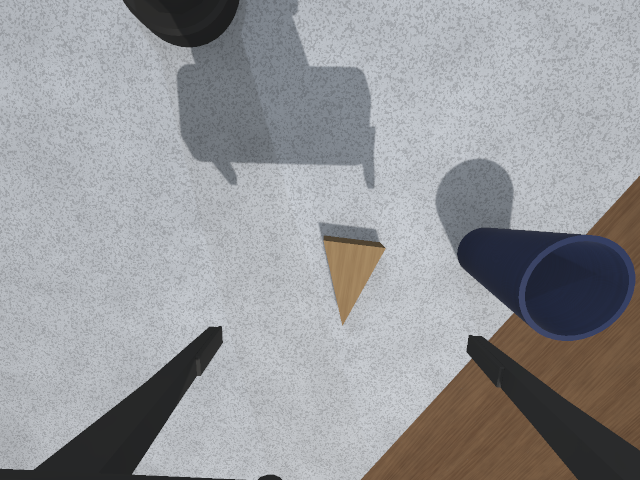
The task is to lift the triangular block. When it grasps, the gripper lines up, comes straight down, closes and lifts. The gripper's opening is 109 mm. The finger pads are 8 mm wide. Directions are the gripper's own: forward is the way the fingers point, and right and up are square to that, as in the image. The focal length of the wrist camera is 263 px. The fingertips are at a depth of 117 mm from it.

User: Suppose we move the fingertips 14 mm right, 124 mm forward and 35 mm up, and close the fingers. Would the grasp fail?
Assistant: Yes.

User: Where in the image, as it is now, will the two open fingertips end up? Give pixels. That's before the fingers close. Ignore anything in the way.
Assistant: (290, 222) and (414, 225)

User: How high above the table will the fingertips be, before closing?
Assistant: 10 mm
